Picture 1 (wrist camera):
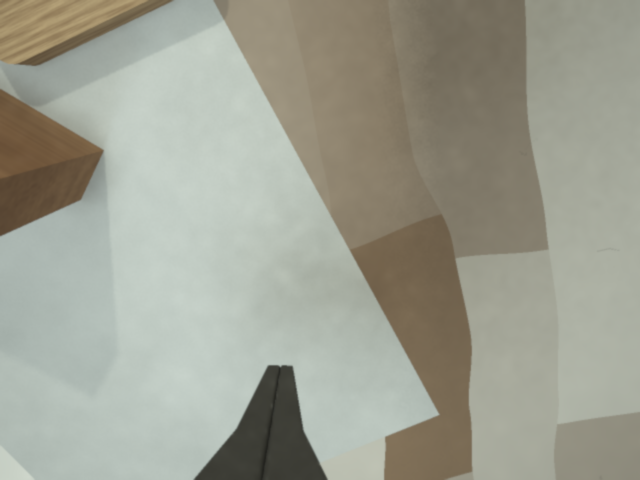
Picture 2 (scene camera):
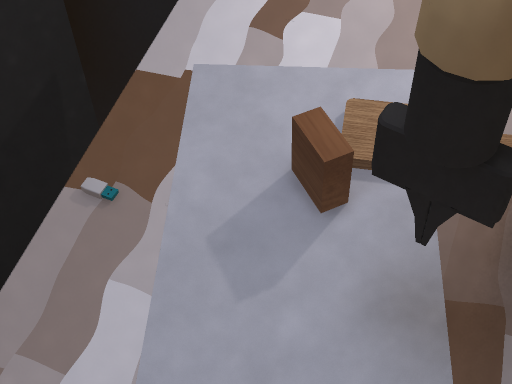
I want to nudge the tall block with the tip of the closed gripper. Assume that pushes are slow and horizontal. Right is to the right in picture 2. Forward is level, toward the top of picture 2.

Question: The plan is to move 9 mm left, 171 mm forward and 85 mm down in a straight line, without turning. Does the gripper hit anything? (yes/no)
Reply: yes
